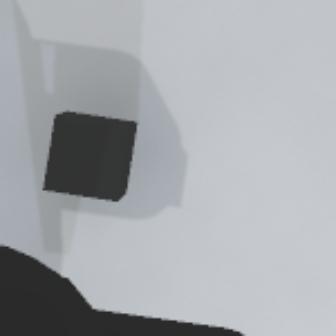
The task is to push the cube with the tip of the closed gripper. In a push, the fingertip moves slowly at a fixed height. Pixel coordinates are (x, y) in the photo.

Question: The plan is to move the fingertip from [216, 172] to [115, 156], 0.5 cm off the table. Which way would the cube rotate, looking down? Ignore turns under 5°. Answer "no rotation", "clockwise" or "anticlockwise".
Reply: no rotation
